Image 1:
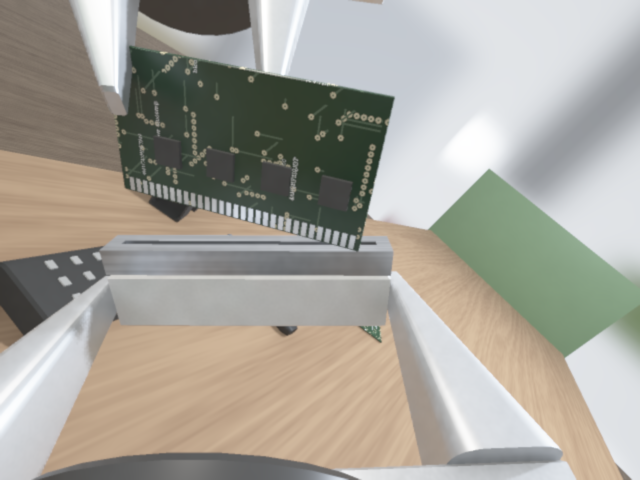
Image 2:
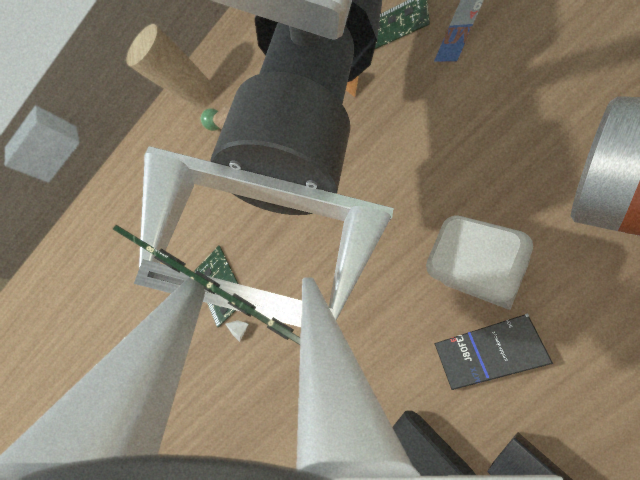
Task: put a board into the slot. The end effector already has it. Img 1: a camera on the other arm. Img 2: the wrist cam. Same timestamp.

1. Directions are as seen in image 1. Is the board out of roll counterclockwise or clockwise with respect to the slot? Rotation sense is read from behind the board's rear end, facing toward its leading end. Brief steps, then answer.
Across its leading end, its midline runs from (130, 188) to (354, 249)
Matched to the slot, that would run from (109, 201) to (355, 232)
So it's rolled about 16° clockwise
=> clockwise
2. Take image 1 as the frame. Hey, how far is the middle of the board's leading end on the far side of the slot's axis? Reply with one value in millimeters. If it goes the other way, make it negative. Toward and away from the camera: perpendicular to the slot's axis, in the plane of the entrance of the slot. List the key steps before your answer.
Leading end at (235, 217), slot at (250, 242)
Gap along the axis ≈ 6.2 mm
Pushed straight in, it lands at (238, 239)
Its miss has a component of 4.5 px away from the camera
Scale that way ≈ 1.64 px/mm
Offset = 4.5 / 1.64 = 2.7 mm
=> 2.7
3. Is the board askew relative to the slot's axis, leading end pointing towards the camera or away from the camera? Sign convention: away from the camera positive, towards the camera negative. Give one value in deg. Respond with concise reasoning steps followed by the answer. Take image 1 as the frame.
If it were straight, the board would be seen about 69° from end-on
It's seen about 62° from end-on
Its rear end leans 69 - 62 = 7° towards the camera, so its leading end points away from the camera
=> 7
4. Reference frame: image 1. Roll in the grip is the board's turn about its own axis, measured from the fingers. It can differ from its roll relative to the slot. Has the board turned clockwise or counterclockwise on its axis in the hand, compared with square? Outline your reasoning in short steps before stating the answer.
Across its leading end, its midline runs from (130, 188) to (354, 249)
Square in the fingers, that would run from (97, 215) to (350, 218)
So it's rolled about 30° clockwise
=> clockwise
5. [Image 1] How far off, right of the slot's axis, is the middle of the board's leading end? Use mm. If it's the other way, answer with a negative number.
-3.1
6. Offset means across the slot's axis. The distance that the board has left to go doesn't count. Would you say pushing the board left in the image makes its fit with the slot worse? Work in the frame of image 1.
Yes
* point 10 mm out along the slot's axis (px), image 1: (247, 206)
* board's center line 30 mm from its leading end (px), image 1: (239, 92)
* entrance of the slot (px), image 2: (236, 296)
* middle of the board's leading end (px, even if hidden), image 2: (242, 304)
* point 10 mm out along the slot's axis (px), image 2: (232, 295)
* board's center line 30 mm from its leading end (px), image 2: (217, 290)
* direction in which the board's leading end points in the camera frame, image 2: [0.01, 0.30, 0.95]
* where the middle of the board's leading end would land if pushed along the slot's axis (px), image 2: (243, 304)
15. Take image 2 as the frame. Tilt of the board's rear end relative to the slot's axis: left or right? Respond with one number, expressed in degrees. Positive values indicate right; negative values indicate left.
-6
